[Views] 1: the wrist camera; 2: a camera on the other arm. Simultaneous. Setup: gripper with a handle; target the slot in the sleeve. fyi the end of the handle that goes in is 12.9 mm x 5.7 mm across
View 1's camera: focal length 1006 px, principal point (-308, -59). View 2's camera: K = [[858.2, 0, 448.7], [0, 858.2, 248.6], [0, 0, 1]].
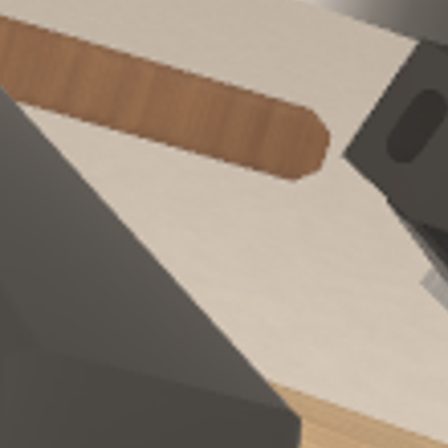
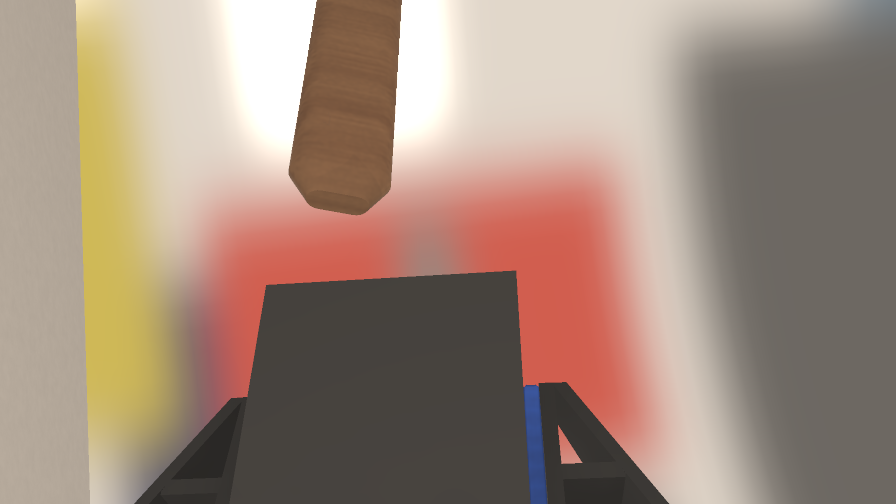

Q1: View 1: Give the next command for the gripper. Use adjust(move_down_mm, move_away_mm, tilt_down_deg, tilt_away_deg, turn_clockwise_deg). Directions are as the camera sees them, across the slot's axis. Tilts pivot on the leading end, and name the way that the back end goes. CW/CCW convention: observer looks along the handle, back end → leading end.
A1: adjust(-8.7, 0.0, 0, 0, 21)
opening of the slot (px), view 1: (415, 126)
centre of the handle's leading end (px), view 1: (319, 150)
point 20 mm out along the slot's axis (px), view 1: (317, 96)
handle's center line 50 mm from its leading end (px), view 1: (58, 73)
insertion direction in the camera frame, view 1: [0.95, 0.28, 0.15]
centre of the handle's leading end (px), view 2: (337, 202)
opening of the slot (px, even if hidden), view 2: (402, 328)
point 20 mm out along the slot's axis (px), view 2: (407, 196)
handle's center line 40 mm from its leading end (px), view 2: (359, 6)
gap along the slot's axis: 16.8 mm
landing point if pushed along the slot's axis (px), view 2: (324, 316)
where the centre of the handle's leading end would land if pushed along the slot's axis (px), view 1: (401, 174)
